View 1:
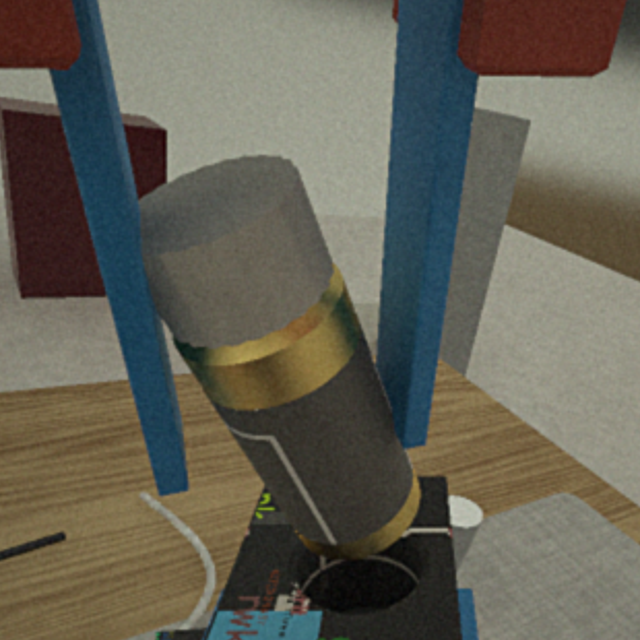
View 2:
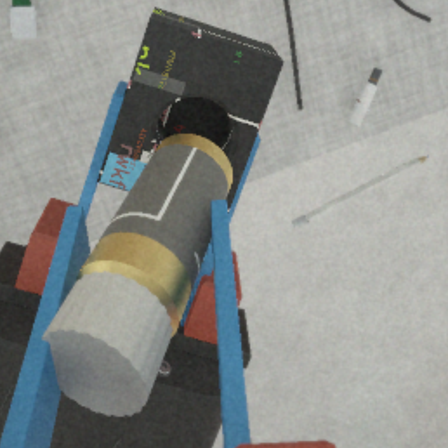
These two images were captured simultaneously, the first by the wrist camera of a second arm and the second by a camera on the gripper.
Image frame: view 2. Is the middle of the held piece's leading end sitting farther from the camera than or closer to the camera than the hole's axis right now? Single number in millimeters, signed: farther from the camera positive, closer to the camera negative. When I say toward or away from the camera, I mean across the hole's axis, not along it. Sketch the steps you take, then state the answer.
View 2: leading end at (195, 163), hole at (194, 136)
View 1: leading end at (360, 508), hole at (359, 560)
Let g be the gap along the axis, d the offset away from view 2's camera, and s the offset to the right in view 2
s ≈ -0.1 mm
In view 2 it looks 7.2 mm out along the axis: 0.37 g + 0.93 d = 7.2
In view 1 it looks 8.6 mm out along the axis: 0.76 g - 0.63 d + 0.15 s = 8.6
Solving: g = 13.4 mm, d = 2.4 mm
=> 2.4
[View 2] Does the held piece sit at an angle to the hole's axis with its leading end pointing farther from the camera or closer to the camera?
Closer
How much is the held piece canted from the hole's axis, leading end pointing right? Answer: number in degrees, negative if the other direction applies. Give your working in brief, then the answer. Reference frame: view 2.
Leading end at (195, 163)
50 mm back along its center line: (112, 330)
If it were straight, that would be at (198, 287)
The difference has a component of 89.5 px left
At about 5.56 px/mm, that's 89.5 / 5.56 = 16.1 mm
Its back end leans asin(16.1 / 50) = 19° that way, so its leading end points right
=> 19
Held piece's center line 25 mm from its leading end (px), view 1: (310, 410)
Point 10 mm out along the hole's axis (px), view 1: (357, 516)
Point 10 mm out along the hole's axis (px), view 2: (195, 150)
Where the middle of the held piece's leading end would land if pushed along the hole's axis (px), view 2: (194, 144)
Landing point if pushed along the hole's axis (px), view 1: (362, 569)
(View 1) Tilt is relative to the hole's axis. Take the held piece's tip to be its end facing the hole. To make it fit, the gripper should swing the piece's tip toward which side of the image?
Left
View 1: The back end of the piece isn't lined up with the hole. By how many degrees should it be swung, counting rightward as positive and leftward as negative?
+15°
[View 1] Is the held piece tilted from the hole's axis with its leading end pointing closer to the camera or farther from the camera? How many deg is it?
18° farther
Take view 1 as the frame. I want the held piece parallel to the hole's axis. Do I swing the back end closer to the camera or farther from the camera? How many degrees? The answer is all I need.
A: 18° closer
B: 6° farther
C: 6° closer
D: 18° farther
D
